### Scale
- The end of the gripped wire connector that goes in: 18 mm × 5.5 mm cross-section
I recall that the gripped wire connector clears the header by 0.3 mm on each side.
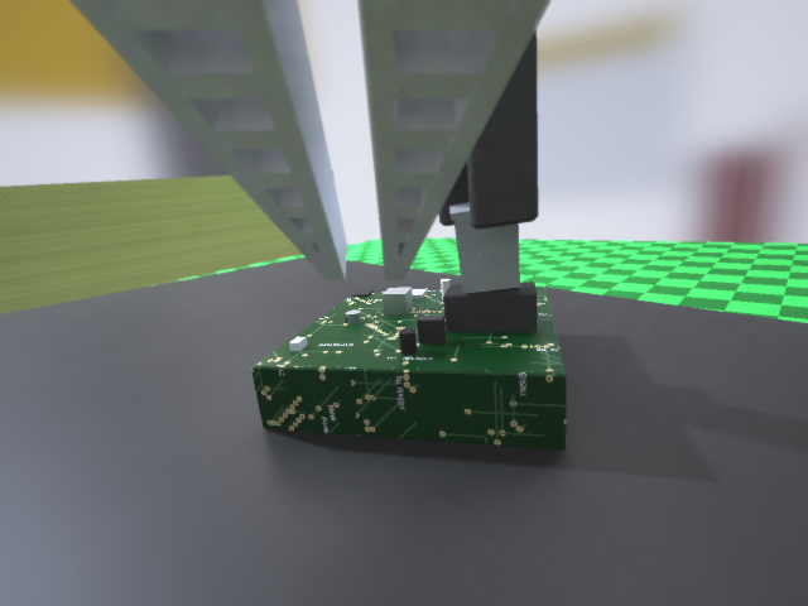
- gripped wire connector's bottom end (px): (490, 286)
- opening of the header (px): (489, 288)
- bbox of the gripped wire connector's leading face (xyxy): [461, 278, 520, 294]
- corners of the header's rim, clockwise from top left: (462, 287), (518, 285), (518, 290), (460, 291)
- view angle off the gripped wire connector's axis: 56°
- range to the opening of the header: 14.2 cm
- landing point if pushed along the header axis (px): (490, 291)
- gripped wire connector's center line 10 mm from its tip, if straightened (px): (489, 255)
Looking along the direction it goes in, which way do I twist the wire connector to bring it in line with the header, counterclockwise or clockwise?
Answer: Twist it 9° clockwise.
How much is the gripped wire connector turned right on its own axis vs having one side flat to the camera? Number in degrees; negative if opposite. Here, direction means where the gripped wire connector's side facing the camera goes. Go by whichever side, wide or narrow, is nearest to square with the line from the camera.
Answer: 4
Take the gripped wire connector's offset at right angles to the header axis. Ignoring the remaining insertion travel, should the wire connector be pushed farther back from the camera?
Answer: Yes.
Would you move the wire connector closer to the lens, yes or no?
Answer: No
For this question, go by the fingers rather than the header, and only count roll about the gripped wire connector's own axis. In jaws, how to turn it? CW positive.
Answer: -31°
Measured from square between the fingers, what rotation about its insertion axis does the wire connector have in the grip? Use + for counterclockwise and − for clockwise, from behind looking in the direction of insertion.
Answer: -31°
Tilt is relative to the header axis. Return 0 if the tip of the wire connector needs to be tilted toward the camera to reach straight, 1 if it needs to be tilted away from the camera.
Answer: 0
